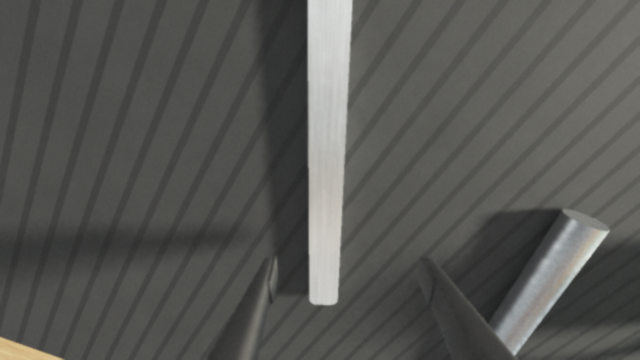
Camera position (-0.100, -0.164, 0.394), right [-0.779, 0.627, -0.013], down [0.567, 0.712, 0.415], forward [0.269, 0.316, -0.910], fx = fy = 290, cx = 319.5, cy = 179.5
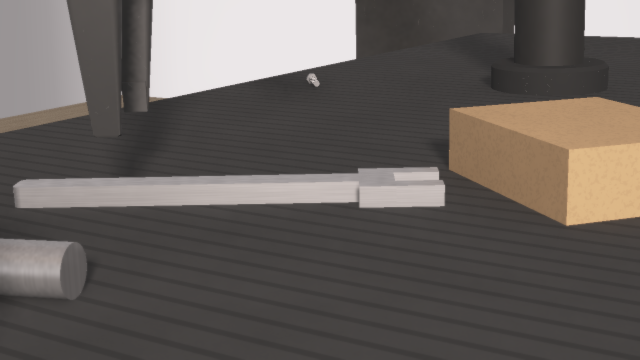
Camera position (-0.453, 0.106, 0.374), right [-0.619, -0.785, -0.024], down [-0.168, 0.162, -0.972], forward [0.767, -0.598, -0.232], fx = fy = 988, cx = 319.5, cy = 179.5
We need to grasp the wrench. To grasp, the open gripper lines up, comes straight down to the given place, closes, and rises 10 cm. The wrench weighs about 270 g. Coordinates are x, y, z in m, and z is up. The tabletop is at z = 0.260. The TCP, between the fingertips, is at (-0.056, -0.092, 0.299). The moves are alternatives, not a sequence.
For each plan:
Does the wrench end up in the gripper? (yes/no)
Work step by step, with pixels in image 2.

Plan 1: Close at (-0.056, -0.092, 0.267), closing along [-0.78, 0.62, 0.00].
Open fingertips: (114, 209) and (140, 177)
Their height above the table: 0.007 m
Way in: clear.
The fingers overlap it by 0.003 m from their tips.
Width at the pads: 0.016 m
Once gripped, the pads press on it head-on.
Weight: about 270 g
Center of mass: (247, 189), 0.054 m horizontally from the middle of where it's gripped
The pads can hold that.
Answer: yes

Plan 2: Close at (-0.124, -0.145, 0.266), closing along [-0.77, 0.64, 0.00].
Open fingertips: (309, 219) and (314, 184)
Their height above the table: 0.006 m
Way in: a finger hits the wrench at (325, 177).
Answer: no

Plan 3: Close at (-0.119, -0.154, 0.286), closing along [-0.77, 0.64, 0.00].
Open fingertips: (317, 166) and (320, 138)
Their height above the table: 0.026 m
Way in: clear.
Between the pads: nothing. They close 0.016 m short of it.
Answer: no

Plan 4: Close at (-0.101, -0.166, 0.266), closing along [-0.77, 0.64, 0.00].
Open fingertips: (316, 200) and (319, 170)
Their height above the table: 0.006 m
Way in: clear.
The fingers overlap it by 0.004 m from their tips.
Width at the pads: 0.015 m
Once gripped, the pads press on it head-on.
Weight: about 270 g
Center of mass: (247, 189), 0.032 m horizontally from the middle of where it's gripped
The pads can hold that.
Answer: yes

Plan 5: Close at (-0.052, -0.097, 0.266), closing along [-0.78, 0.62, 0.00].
Open fingertips: (118, 206) and (143, 175)
Their height above the table: 0.006 m
Way in: clear.
The fingers overlap it by 0.003 m from their tips.
Width at the pads: 0.015 m
Once gripped, the pads press on it head-on.
Weight: about 270 g
Center of mass: (247, 189), 0.053 m horizontally from the middle of where it's gripped
The pads can hold that.
Answer: yes

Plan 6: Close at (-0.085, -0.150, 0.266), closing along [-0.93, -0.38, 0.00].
Open fingertips: (216, 178) and (323, 190)
Their height above the table: 0.006 m
Way in: a finger hits the wrench at (331, 181).
Answer: no
